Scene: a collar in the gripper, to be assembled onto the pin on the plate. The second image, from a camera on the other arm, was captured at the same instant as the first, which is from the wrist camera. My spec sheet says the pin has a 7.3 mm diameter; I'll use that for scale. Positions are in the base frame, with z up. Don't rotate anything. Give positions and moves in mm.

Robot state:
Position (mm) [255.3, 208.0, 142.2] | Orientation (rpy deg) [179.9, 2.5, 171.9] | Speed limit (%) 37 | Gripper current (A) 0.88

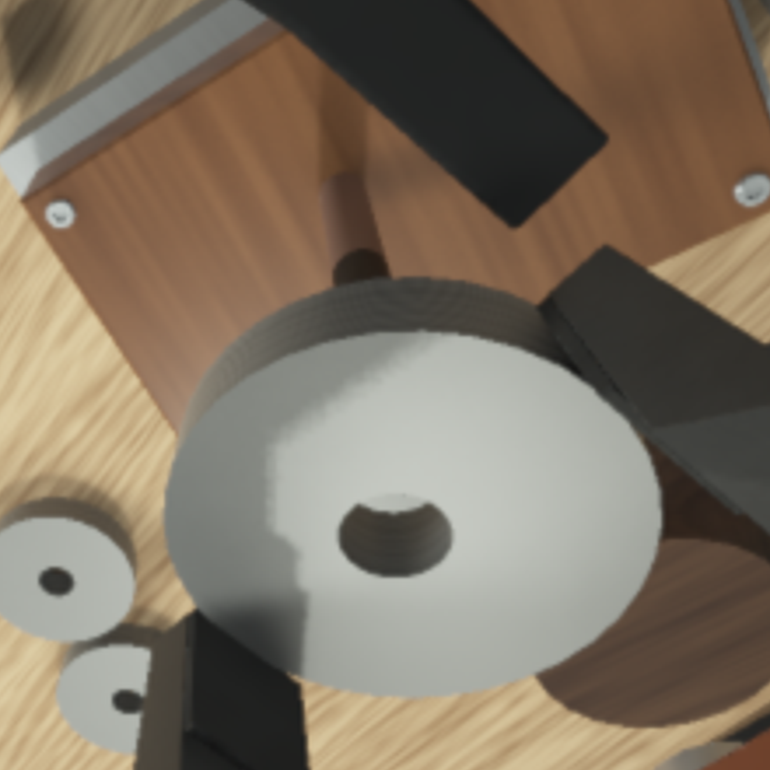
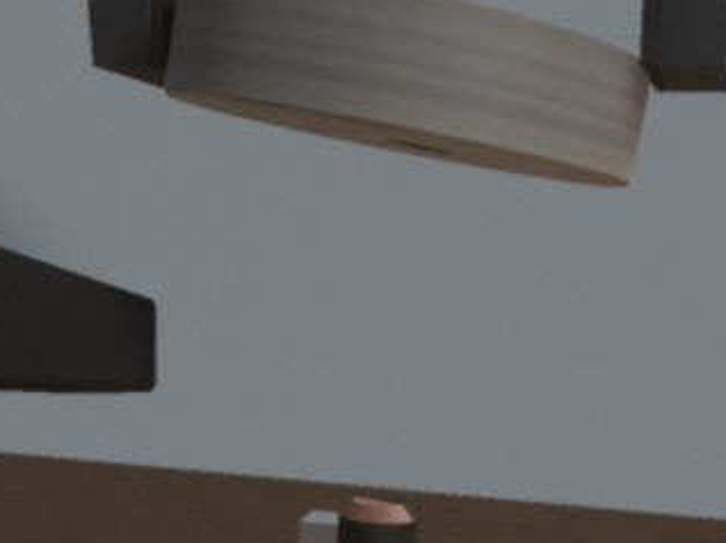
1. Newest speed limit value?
37%

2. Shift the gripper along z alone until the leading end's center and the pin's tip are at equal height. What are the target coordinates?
[255.3, 208.0, 110.5]
